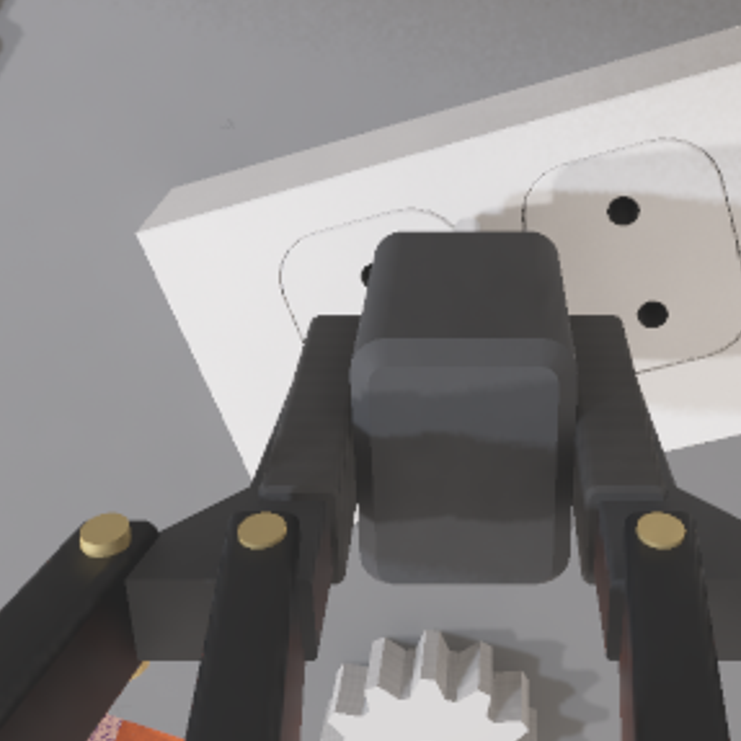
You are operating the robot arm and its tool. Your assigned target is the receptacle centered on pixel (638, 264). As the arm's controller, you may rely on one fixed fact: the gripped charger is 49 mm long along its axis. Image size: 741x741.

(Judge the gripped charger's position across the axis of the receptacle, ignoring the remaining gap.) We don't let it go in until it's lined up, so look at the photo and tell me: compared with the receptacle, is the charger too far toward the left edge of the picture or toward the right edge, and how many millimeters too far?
Toward the left edge, 27 mm
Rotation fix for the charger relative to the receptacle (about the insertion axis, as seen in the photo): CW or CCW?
CCW
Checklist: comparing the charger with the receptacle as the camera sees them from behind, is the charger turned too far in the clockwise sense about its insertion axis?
Yes
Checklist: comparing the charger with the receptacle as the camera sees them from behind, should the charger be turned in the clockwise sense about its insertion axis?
No
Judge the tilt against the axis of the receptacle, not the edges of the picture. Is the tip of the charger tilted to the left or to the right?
The tip is tilted to the left.
